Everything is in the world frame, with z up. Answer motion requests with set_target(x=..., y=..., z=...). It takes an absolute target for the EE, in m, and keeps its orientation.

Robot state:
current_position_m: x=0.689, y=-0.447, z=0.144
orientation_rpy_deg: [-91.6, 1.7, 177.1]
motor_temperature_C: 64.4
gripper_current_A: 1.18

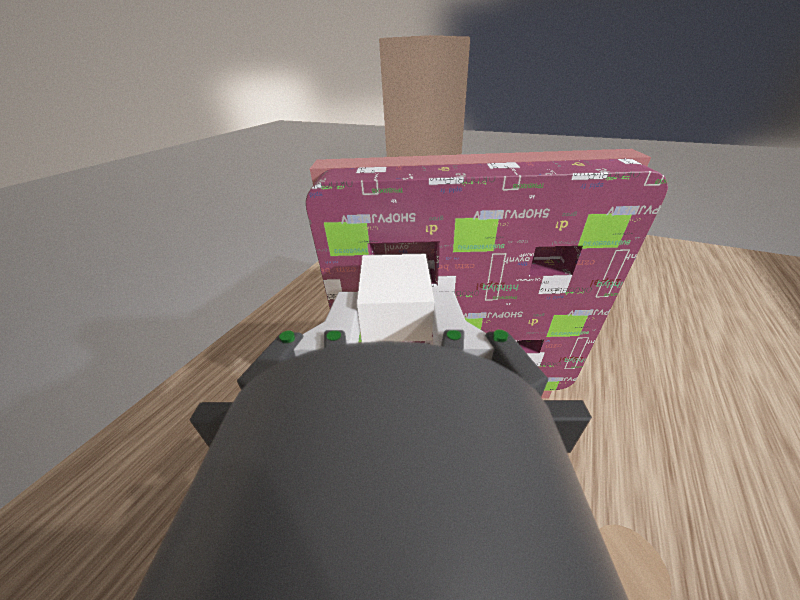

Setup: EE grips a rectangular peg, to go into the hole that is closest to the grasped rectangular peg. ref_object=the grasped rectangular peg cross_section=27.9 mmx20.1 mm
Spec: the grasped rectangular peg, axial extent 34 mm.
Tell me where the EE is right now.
x=0.689, y=-0.447, z=0.144
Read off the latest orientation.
[-91.6, 1.7, 177.1]
